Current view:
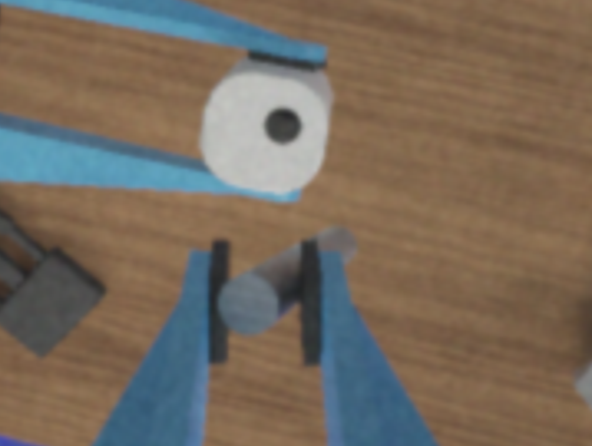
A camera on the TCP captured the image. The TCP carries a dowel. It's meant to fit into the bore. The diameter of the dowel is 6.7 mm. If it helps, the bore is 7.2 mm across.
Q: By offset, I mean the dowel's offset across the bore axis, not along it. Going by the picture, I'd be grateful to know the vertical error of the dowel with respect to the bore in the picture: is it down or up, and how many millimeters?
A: Down, 17 mm

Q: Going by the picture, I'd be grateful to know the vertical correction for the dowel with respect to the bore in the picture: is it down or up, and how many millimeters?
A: Up, 17 mm

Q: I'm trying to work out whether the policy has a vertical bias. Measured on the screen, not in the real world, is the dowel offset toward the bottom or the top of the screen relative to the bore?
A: Bottom

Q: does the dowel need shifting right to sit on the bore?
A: no

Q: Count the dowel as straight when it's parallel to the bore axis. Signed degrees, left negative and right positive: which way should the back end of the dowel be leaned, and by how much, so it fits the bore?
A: +7°

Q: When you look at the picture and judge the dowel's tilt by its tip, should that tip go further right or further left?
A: The tip should go further left.

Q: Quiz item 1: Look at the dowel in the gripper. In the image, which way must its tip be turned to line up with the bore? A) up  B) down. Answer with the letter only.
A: A

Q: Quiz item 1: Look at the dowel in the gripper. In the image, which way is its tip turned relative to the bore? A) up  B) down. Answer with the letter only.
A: B
